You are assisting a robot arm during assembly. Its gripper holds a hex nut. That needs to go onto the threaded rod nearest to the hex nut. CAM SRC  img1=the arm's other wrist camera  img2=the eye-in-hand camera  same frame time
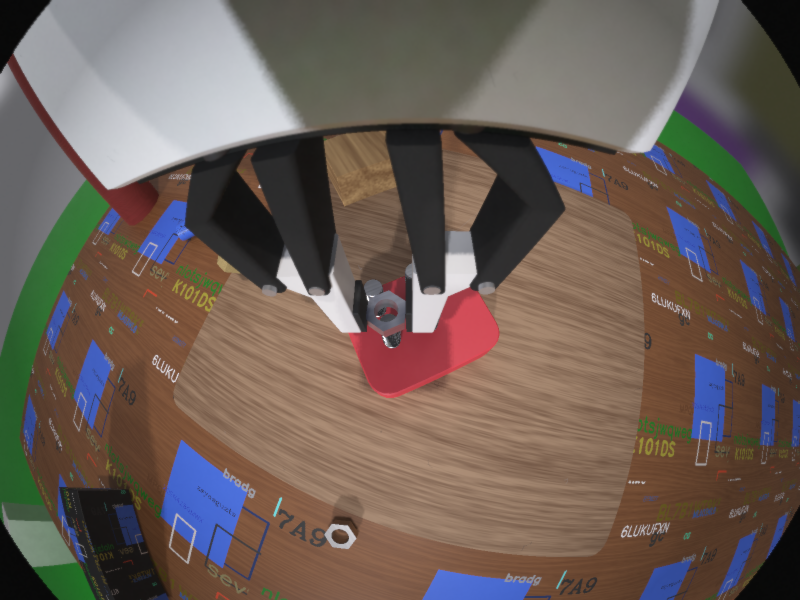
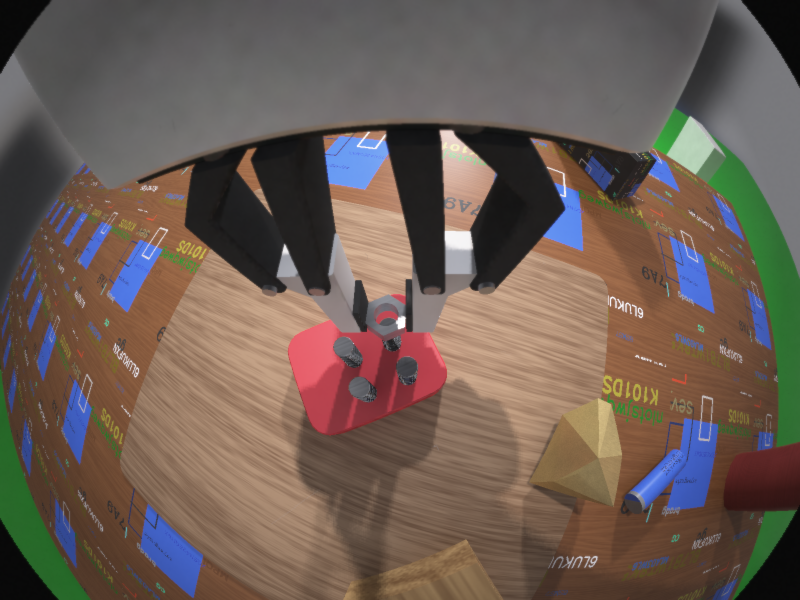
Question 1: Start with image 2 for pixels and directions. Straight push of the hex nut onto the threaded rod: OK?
Yes. It's lined up and straight, so guide it straight on.
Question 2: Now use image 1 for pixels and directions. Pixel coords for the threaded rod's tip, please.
x=388, y=323
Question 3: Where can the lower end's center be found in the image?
x=387, y=317
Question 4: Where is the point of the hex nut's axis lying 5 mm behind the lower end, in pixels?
x=386, y=313
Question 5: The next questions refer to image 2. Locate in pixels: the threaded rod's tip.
x=388, y=327
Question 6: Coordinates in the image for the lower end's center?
x=387, y=321
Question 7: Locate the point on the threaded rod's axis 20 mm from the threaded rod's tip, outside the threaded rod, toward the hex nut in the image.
x=384, y=310
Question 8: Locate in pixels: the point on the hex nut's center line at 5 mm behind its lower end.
x=386, y=317
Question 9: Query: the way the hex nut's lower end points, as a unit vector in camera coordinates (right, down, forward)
[0.05, 0.43, 0.90]
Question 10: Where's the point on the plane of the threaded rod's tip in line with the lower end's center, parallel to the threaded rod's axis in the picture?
x=388, y=326
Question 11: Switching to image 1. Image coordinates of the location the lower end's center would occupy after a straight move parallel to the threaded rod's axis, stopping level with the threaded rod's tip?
x=388, y=323
